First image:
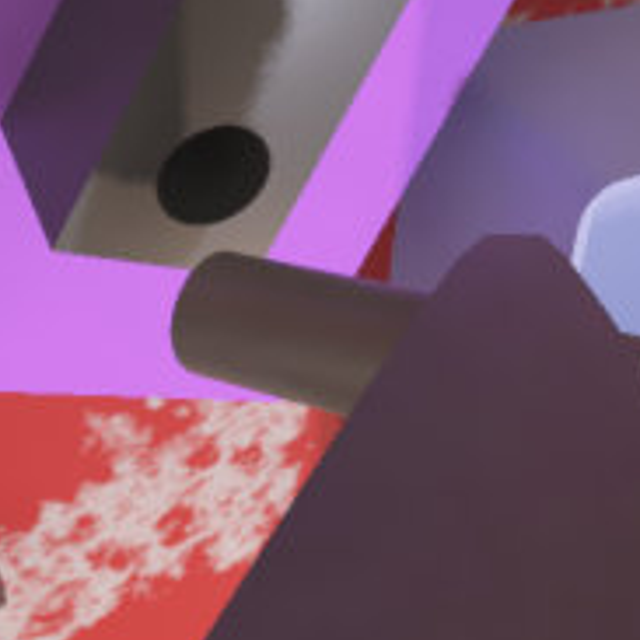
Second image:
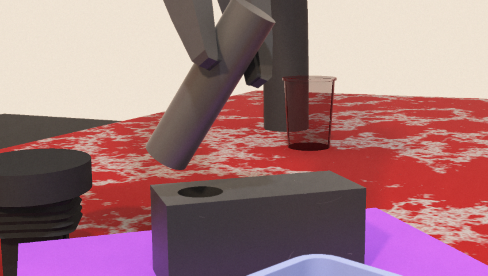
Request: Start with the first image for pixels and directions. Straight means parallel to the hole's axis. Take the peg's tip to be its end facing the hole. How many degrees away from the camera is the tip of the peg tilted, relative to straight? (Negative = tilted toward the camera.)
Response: 2.9°
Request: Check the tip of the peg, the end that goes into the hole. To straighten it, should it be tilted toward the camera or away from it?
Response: Toward the camera
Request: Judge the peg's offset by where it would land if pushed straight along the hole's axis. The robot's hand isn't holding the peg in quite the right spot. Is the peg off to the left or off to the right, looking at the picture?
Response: It's off to the left.
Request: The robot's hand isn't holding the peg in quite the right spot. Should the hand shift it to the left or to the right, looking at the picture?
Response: It should shift it to the right.
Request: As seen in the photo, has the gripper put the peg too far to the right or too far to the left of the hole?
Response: It has put it too far to the left.
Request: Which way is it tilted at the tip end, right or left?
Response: left
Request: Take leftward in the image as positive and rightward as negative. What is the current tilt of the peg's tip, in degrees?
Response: 32.8°
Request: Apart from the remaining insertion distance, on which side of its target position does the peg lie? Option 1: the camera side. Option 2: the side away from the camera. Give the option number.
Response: 2
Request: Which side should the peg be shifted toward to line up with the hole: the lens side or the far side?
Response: the lens side
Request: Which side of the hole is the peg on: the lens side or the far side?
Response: the far side
